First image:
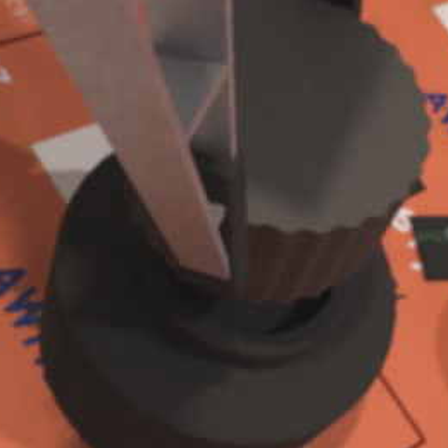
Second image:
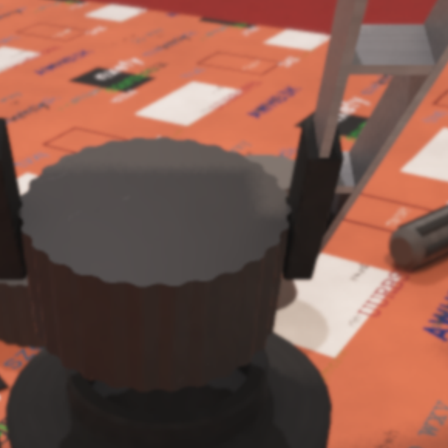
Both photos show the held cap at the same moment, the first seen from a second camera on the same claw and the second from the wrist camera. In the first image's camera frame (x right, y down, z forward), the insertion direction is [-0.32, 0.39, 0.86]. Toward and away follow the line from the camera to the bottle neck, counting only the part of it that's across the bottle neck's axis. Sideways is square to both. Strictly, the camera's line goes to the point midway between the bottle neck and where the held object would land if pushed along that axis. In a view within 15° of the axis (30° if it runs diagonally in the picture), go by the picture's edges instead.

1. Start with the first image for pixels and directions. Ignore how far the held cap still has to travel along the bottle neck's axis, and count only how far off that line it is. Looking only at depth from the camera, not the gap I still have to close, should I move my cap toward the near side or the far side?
Toward the near side.
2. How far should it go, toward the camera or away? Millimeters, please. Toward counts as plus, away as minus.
+2.3 mm
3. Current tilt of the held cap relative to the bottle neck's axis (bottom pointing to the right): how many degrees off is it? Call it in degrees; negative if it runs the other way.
6
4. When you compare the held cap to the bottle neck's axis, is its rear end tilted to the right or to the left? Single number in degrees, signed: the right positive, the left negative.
-6
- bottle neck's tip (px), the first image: [251, 249]
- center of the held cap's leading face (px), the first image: [258, 184]
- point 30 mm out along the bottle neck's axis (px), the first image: [293, 182]
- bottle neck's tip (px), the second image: [166, 359]
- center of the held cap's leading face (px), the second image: [154, 306]
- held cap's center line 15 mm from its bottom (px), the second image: [154, 254]
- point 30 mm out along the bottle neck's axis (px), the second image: [164, 258]
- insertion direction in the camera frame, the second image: [0.03, 0.76, 0.65]
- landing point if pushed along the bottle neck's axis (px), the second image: [156, 373]
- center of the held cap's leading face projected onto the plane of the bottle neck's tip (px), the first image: [232, 229]
